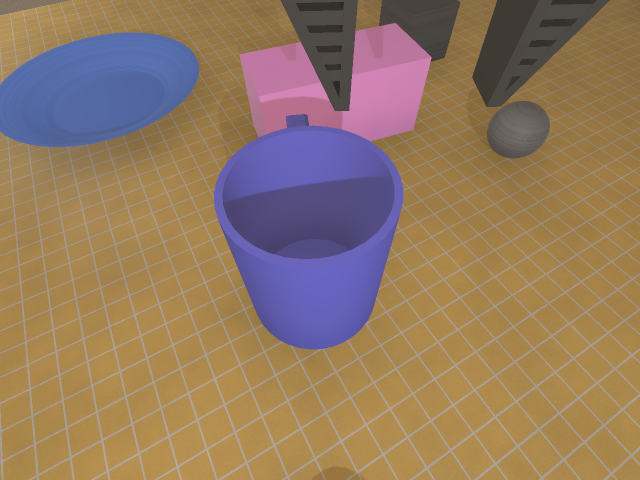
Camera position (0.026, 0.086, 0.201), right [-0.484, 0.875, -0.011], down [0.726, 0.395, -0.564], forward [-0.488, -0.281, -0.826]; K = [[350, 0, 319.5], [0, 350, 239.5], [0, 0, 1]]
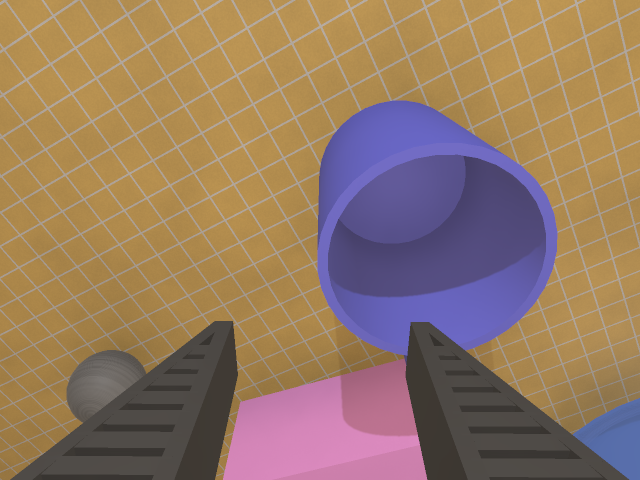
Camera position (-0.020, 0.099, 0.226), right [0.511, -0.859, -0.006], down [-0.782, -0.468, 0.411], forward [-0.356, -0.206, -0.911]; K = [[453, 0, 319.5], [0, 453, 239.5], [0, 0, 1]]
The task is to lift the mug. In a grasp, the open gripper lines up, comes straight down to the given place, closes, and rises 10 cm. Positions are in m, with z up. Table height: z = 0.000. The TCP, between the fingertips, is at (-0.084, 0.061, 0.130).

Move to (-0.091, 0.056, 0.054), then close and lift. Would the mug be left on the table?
No.

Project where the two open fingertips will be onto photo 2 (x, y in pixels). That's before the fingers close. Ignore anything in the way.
(269, 251) and (376, 251)

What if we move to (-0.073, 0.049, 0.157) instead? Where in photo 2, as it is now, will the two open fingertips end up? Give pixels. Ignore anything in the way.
(286, 418) and (508, 419)

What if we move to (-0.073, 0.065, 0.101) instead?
(254, 259) and (399, 260)

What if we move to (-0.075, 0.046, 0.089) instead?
(305, 274) and (437, 275)

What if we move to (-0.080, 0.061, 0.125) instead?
(245, 327) and (413, 328)
